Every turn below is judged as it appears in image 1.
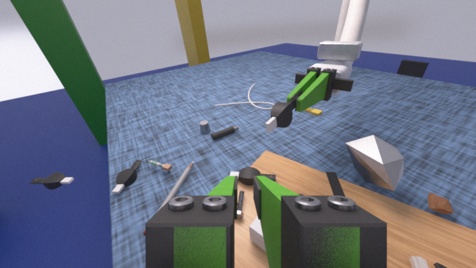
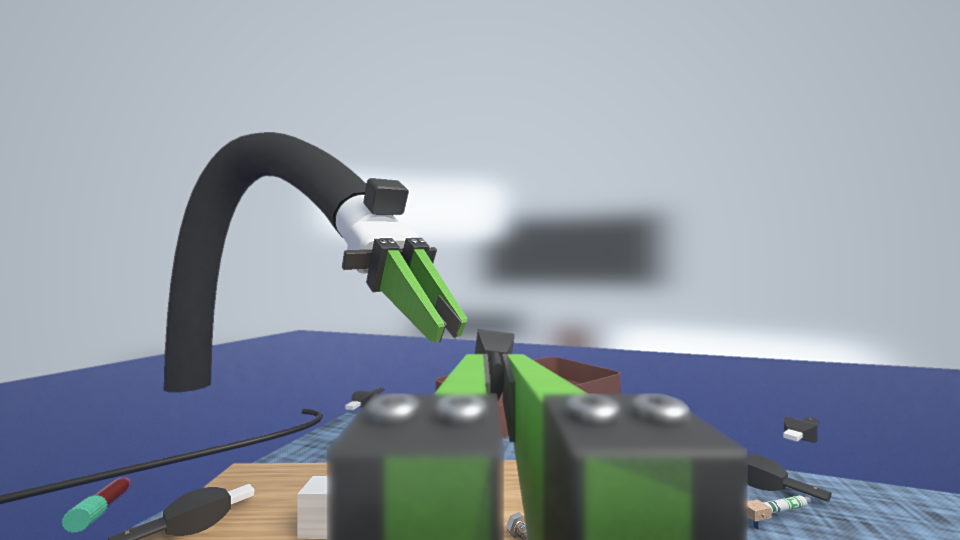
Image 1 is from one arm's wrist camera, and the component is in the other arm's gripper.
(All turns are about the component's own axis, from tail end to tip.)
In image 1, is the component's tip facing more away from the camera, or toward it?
toward

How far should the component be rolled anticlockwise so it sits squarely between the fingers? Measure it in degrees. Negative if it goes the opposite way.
-8
